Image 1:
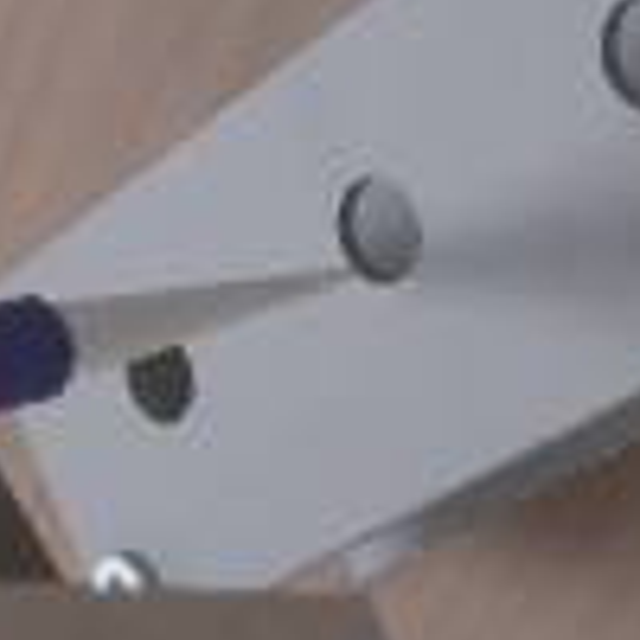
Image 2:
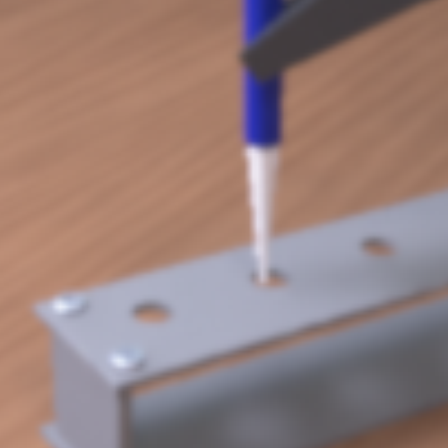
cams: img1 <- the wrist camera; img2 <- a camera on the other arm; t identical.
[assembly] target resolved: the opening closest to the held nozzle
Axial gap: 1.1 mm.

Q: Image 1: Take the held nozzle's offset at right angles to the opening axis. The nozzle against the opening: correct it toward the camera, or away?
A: toward the camera
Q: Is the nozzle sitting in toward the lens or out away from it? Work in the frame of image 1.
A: out
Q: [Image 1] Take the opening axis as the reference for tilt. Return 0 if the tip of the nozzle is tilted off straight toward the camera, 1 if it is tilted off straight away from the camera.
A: 0
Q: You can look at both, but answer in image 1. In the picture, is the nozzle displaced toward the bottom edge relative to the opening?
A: Yes
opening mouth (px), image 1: (378, 231)
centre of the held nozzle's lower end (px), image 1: (353, 274)
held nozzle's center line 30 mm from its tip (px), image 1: (43, 346)
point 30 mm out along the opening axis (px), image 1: (79, 309)
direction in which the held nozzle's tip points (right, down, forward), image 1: [0.81, -0.20, 0.55]
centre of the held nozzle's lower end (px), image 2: (263, 281)
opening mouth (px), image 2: (270, 278)
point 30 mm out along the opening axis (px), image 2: (276, 142)
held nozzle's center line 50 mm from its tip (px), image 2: (263, 41)
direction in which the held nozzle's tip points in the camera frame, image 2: [0.02, 0.84, 0.54]
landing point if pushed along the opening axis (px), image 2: (263, 285)
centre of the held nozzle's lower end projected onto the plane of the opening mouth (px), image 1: (363, 271)
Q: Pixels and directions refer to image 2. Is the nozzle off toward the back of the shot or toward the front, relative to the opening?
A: Toward the front
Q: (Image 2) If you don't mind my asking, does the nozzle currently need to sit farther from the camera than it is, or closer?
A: farther
